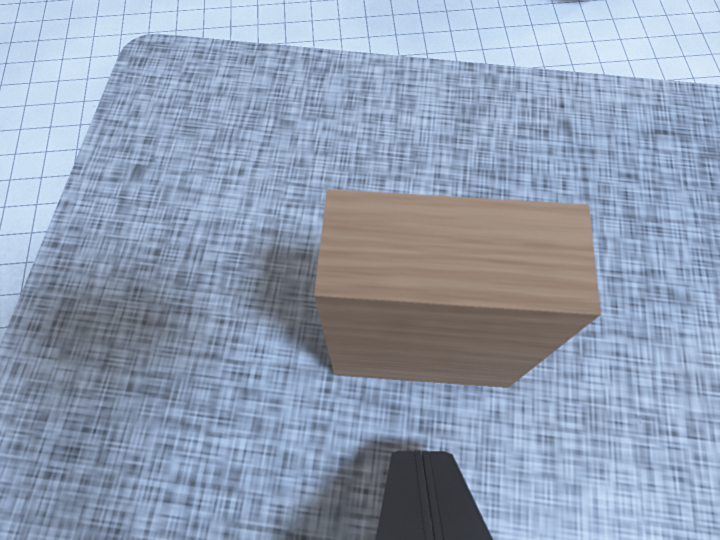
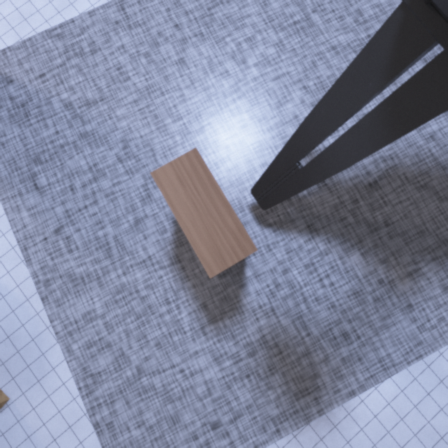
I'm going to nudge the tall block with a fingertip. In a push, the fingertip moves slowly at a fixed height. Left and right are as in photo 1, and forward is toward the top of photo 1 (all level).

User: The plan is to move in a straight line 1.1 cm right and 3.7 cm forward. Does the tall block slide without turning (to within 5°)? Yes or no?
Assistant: No

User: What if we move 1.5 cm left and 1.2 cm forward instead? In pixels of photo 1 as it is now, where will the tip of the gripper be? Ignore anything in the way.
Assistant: (371, 414)

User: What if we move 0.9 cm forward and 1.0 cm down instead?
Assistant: (416, 427)
